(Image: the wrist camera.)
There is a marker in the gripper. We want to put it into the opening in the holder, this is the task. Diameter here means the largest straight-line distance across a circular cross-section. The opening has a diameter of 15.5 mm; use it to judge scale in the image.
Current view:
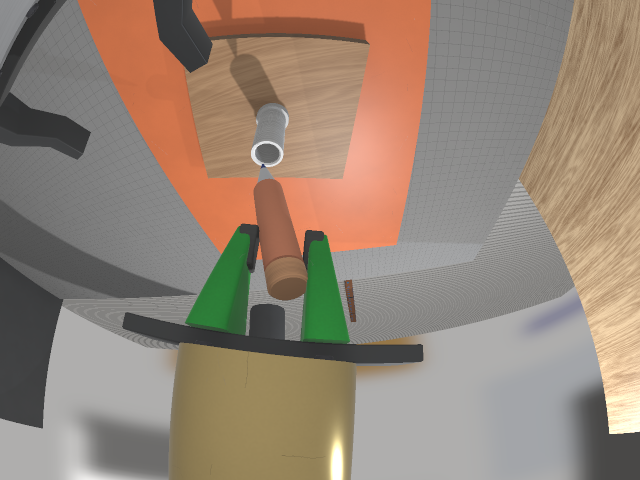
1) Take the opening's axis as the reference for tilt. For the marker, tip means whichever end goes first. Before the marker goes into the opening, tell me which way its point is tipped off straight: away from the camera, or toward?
Away

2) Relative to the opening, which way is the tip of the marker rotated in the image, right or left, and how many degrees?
Left, 9 degrees

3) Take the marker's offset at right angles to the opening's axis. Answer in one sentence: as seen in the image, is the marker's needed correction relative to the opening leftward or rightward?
Its needed correction is rightward.

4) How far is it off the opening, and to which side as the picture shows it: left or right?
1.5 mm to the left
